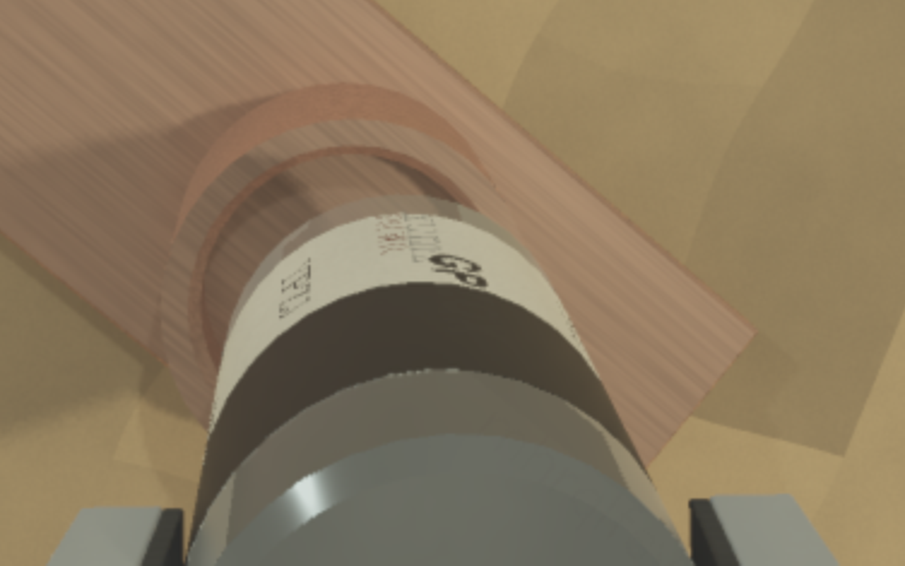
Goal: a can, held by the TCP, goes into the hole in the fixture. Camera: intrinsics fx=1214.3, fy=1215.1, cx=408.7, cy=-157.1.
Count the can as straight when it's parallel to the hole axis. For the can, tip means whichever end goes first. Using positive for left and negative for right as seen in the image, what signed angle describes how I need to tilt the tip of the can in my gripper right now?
2°
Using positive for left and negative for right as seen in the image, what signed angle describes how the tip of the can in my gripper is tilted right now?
-2°
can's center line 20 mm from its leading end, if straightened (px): [413, 436]
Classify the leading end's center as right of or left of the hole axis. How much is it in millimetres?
5.5 mm right
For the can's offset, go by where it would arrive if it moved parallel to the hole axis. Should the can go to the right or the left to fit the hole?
It should go to the left.
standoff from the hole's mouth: 40.3 mm
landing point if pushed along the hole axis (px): [373, 255]
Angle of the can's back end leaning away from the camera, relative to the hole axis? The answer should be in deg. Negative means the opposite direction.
-1
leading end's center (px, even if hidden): [397, 361]
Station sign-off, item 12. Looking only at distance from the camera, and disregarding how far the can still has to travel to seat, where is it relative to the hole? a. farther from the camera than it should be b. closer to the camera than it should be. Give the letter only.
b
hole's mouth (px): [348, 304]
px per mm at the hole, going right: 6.0
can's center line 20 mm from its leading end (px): [408, 435]
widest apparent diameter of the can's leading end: 318 px
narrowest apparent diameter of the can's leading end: 306 px
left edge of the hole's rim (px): [202, 336]
